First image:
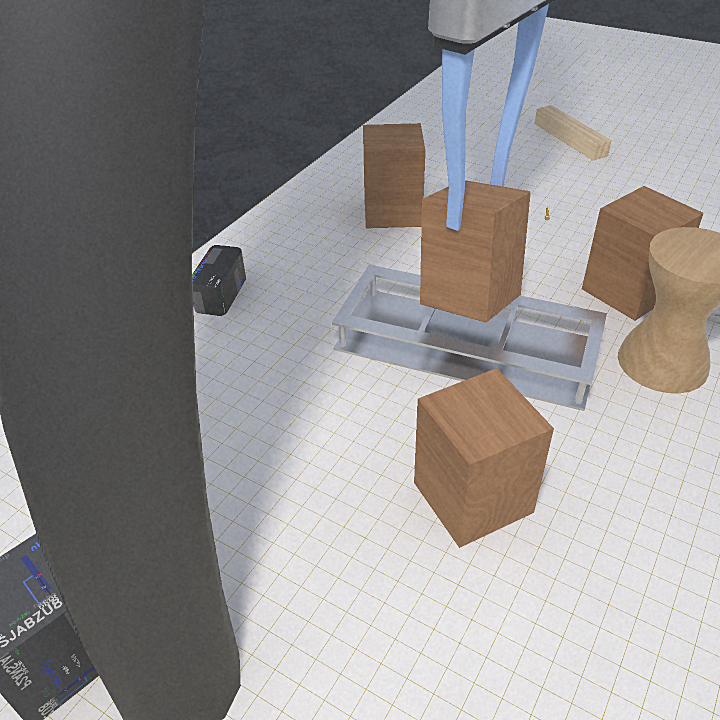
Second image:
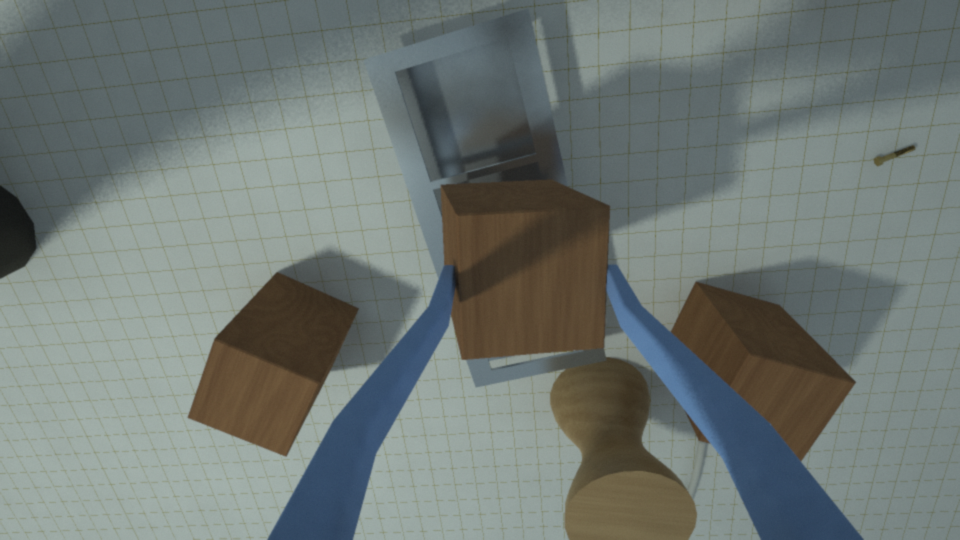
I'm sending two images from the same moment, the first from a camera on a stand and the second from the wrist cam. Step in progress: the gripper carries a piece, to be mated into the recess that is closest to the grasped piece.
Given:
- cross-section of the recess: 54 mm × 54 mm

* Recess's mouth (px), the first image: (469, 317)
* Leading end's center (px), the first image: (470, 300)
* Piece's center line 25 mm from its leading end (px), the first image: (472, 268)
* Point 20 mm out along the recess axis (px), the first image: (471, 295)
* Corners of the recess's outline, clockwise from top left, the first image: (444, 289), (513, 303), (496, 348), (423, 331)
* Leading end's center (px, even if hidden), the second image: (497, 236)
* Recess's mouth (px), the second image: (498, 225)
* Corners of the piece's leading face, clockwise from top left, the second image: (441, 185), (550, 180), (549, 283), (446, 290)
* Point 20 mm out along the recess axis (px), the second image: (498, 239)
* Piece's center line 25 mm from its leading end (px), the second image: (507, 249)
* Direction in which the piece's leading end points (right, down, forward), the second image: [-0.14, -0.28, 0.95]
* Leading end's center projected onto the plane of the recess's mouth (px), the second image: (498, 225)
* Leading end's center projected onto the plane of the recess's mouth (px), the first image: (469, 317)
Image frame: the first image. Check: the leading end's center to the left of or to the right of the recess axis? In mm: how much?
0 mm
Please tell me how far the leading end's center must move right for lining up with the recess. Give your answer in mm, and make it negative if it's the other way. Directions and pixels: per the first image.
0
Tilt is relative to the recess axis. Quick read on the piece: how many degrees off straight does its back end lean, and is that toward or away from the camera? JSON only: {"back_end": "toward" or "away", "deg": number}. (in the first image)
{"back_end": "away", "deg": 12.8}
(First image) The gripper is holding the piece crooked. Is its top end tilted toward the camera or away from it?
away
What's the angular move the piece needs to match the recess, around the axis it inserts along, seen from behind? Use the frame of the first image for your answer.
14.6 degrees counterclockwise
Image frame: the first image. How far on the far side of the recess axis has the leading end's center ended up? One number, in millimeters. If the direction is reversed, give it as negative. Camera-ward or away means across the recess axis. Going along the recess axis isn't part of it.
0
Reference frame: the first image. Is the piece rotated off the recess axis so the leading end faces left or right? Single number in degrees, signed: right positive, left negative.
2.2
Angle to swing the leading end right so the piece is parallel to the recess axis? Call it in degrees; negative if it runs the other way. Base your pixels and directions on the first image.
-2.2
